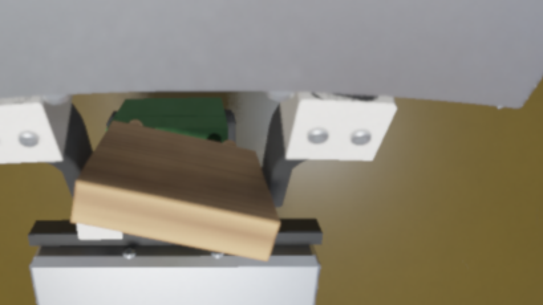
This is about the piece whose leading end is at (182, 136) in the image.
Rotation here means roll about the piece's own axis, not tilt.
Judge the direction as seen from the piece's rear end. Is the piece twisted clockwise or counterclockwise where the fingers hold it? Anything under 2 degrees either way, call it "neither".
Clockwise
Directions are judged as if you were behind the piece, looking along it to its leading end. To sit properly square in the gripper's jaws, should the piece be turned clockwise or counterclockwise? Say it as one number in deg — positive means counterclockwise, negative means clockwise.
13.0
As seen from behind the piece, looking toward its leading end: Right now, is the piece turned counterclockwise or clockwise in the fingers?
Clockwise
